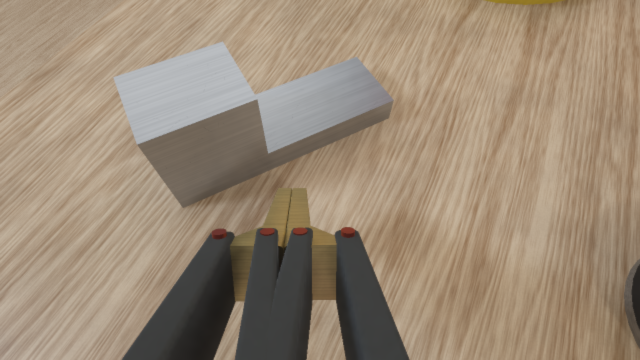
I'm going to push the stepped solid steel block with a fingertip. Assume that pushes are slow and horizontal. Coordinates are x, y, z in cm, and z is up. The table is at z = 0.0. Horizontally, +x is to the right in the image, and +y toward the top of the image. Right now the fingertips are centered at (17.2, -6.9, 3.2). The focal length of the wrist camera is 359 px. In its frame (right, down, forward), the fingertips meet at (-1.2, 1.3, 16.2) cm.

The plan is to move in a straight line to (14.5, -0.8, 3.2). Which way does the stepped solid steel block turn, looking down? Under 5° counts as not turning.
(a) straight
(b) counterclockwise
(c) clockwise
b

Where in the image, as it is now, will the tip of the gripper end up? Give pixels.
(245, 105)
